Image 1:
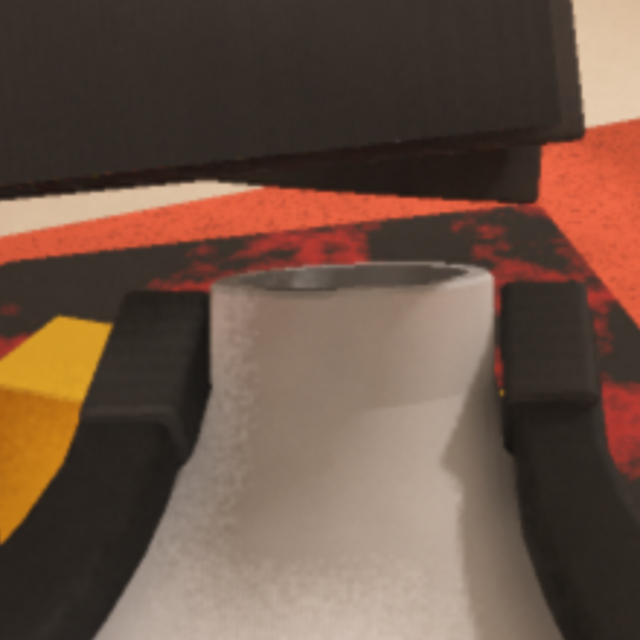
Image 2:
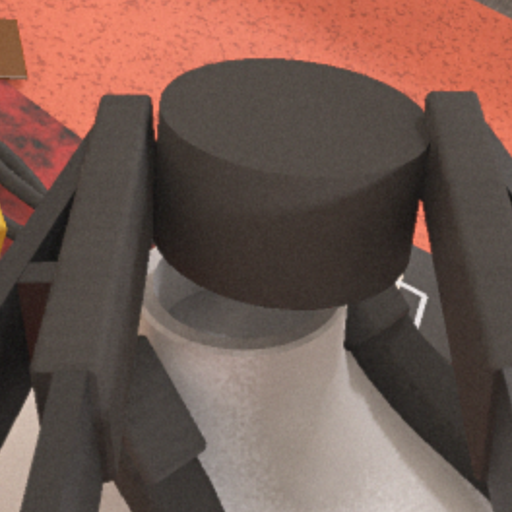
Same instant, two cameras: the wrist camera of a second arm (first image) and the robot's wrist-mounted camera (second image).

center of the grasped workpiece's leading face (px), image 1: (371, 191)
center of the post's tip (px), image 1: (354, 275)
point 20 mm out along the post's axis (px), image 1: (351, 63)
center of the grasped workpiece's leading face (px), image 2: (280, 234)
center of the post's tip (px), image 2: (241, 279)
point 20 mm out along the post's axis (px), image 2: (246, 137)
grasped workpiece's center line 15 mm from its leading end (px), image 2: (295, 118)
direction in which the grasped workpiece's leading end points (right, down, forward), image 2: [-0.10, 0.92, 0.38]
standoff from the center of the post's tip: 8 mm
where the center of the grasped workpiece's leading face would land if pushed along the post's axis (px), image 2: (277, 288)
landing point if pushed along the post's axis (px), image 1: (372, 279)

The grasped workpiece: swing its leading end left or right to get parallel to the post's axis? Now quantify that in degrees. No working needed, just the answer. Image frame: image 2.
right, 3°

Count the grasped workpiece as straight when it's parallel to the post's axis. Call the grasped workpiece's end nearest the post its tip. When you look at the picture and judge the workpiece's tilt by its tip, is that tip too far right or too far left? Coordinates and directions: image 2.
The tip is too far left.

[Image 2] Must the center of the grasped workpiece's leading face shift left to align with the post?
yes

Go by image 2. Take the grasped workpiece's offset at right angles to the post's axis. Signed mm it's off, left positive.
-4 mm

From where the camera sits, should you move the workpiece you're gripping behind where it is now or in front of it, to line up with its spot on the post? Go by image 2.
Behind

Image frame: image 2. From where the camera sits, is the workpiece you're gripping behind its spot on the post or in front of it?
In front

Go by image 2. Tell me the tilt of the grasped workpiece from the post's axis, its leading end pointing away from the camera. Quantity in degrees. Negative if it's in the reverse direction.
-4
